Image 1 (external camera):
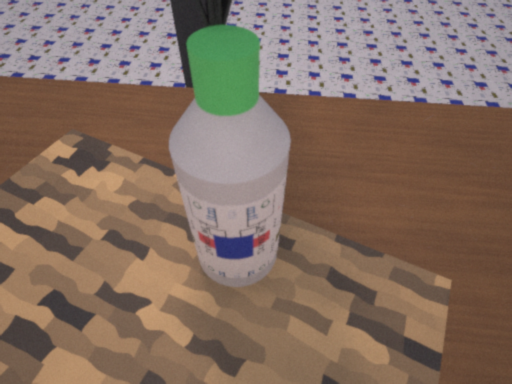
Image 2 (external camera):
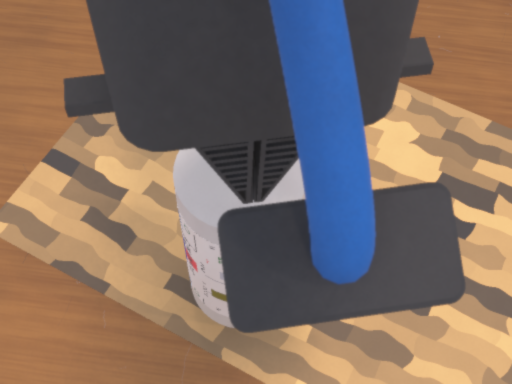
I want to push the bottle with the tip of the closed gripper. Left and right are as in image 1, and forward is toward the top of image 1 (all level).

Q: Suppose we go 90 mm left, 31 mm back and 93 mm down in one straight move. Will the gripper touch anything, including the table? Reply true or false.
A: false
